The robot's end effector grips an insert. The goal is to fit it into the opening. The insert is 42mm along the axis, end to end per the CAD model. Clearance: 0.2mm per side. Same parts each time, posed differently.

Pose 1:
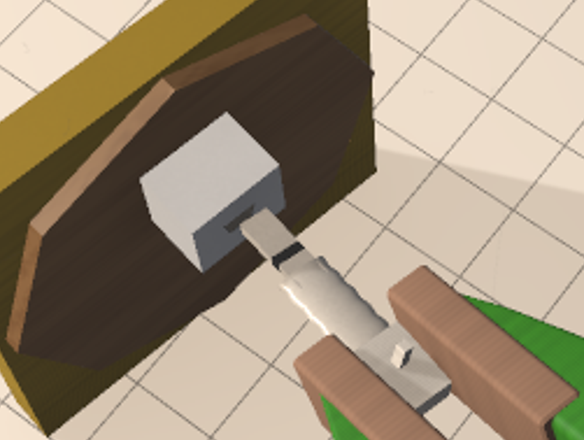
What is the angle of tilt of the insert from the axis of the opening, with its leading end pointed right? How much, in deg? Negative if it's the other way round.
0
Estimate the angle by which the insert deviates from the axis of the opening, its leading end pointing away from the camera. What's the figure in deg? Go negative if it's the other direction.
0
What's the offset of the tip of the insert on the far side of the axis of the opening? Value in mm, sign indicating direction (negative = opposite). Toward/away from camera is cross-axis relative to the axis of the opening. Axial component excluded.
-1
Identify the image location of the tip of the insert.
(251, 221)
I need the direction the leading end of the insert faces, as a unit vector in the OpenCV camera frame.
[-0.67, -0.65, 0.36]
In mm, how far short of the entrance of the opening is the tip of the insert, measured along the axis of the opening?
2 mm

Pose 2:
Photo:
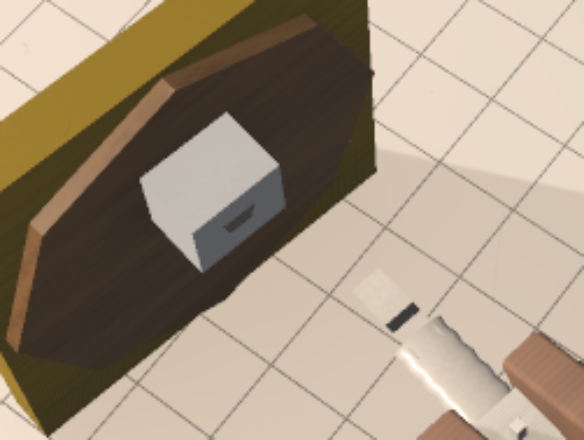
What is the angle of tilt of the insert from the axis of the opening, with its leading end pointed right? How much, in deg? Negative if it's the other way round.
0
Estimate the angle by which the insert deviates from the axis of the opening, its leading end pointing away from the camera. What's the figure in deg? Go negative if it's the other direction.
0
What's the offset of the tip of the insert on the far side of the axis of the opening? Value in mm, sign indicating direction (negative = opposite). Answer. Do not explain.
0
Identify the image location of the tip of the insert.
(365, 282)
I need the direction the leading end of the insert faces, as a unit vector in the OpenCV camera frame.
[-0.66, -0.66, 0.36]
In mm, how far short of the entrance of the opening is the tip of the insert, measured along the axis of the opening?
23 mm

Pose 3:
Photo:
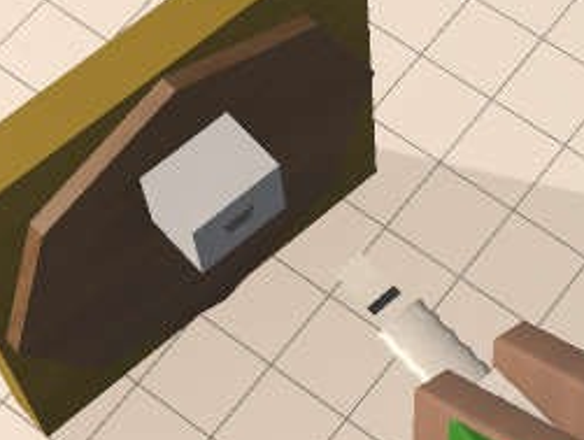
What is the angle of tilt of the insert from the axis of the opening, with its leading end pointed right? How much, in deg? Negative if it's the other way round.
0
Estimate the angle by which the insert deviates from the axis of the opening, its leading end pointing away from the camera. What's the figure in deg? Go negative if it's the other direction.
0
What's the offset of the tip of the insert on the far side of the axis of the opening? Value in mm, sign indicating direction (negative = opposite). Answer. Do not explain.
2
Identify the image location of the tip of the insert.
(347, 266)
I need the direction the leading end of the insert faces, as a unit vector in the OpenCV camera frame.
[-0.67, -0.65, 0.36]
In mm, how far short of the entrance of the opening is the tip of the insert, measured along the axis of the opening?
18 mm

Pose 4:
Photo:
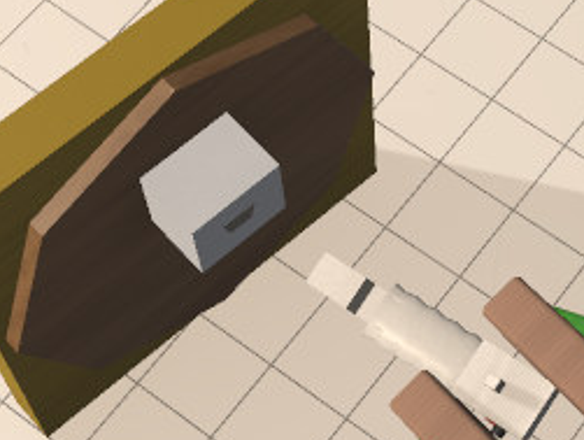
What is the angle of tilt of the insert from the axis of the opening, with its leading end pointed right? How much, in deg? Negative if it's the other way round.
-12
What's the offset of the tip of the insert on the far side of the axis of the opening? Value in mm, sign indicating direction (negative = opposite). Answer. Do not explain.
-2
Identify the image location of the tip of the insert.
(318, 268)
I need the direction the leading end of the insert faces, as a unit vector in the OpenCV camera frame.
[-0.80, -0.50, 0.32]
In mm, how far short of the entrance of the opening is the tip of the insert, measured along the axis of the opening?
16 mm

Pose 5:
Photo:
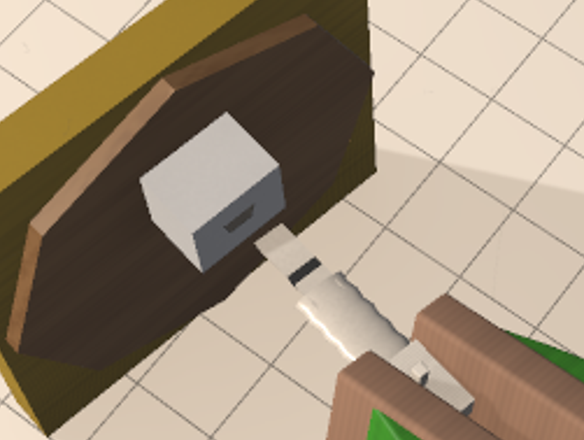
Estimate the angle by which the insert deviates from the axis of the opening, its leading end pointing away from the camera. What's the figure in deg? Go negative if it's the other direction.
0
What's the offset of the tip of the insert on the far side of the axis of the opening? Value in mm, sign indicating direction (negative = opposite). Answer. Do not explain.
-4
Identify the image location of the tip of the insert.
(267, 237)
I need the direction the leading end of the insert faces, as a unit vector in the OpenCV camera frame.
[-0.67, -0.65, 0.36]
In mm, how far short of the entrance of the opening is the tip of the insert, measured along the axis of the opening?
7 mm
